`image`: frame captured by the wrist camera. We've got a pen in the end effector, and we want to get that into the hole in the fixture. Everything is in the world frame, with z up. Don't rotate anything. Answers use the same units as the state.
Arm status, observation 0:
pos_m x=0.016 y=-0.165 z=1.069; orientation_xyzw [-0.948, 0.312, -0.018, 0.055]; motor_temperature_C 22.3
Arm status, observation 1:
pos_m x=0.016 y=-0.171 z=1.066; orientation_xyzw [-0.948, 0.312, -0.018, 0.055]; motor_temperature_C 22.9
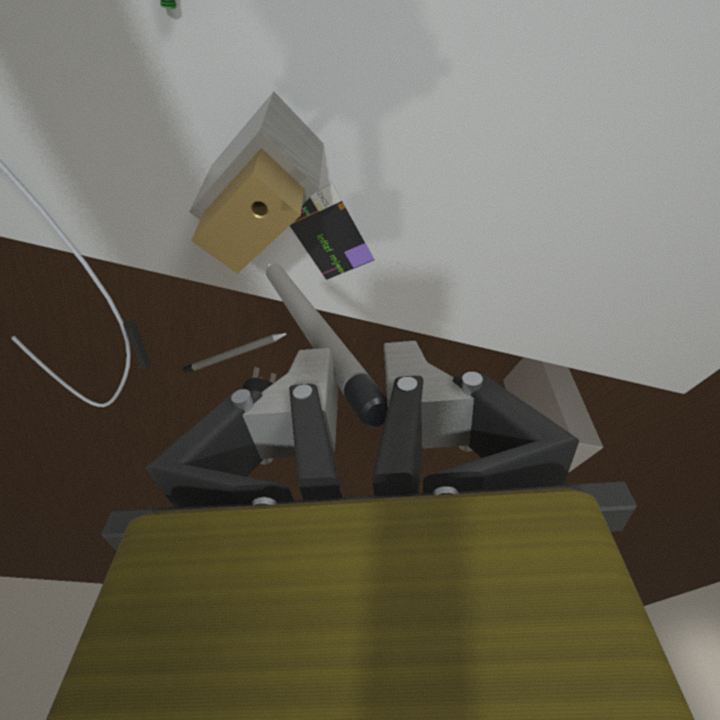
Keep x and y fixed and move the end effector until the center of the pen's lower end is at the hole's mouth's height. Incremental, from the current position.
x=0.000 y=0.000 z=-0.060
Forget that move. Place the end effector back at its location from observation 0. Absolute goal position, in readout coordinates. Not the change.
x=0.016 y=-0.165 z=1.069
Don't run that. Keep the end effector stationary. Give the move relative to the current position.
x=0.000 y=0.000 z=0.000
